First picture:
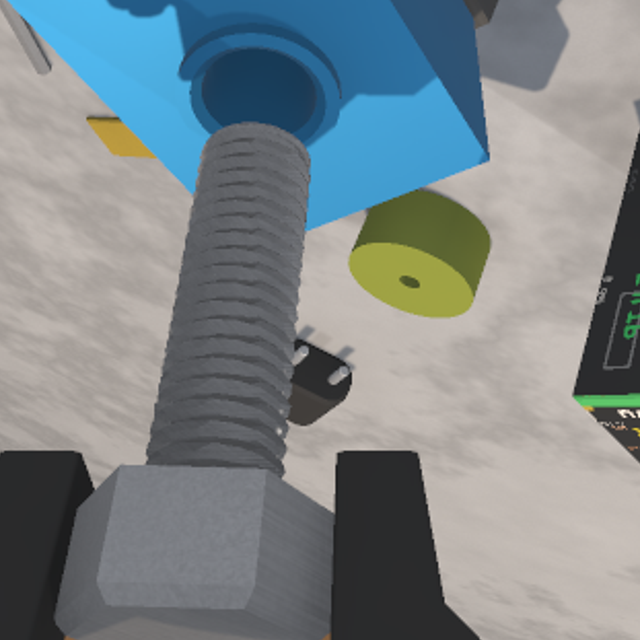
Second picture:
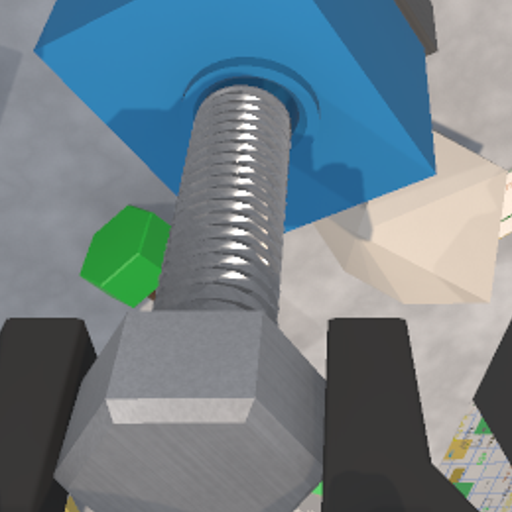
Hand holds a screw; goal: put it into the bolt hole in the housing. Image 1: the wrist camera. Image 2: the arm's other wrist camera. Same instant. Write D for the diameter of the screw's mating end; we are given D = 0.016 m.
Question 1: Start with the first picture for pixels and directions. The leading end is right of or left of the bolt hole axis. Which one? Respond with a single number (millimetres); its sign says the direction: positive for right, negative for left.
1

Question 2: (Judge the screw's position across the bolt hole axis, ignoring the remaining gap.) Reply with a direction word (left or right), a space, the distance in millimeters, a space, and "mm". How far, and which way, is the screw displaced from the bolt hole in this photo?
right 1 mm

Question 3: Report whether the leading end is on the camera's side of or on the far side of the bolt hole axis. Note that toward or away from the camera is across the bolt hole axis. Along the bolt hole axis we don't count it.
far side

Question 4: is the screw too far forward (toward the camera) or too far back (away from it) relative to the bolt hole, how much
too far back, 5 mm

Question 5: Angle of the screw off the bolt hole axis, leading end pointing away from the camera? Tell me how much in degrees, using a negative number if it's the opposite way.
-6.1

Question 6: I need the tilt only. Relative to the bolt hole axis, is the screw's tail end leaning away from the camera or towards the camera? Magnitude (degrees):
6.1° away
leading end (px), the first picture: [257, 157]
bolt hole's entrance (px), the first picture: [258, 102]
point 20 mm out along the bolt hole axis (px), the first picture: [243, 199]
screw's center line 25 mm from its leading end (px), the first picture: [237, 305]
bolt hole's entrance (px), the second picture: [250, 119]
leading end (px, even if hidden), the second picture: [243, 123]
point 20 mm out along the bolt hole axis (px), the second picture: [238, 205]
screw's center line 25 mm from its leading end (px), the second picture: [228, 227]
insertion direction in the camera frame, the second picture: [-0.01, -0.64, 0.77]
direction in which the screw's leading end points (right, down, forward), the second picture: [-0.02, -0.55, 0.83]
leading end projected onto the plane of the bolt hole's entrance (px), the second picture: [247, 97]
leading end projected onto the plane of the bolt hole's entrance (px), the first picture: [261, 128]
